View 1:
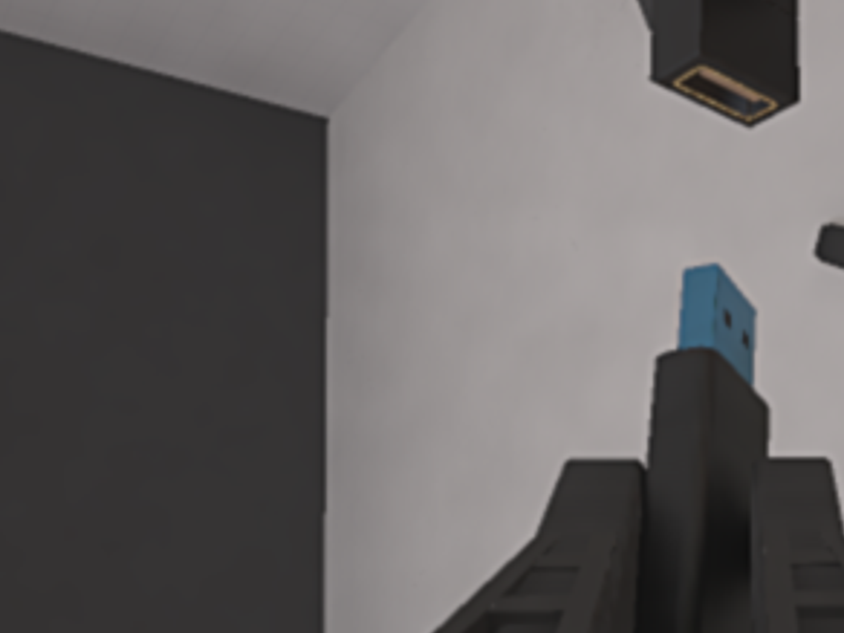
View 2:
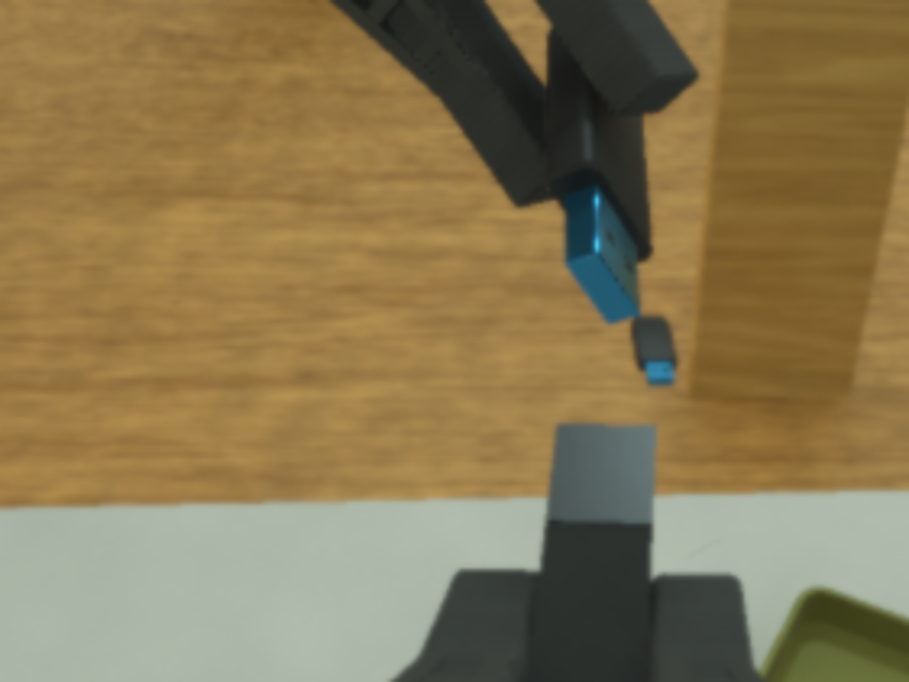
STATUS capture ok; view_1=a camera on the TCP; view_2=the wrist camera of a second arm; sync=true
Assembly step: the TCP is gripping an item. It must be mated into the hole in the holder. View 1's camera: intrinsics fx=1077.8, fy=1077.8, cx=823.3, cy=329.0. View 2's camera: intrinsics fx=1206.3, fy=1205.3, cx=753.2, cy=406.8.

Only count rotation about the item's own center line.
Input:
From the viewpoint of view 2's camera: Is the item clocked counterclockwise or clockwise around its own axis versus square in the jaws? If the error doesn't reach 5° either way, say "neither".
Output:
clockwise
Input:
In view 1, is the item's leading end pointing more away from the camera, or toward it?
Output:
away
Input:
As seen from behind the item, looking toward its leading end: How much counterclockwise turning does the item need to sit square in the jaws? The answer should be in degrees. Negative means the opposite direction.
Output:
-22
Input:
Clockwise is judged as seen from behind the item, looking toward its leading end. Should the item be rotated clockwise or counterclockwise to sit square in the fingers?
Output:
clockwise
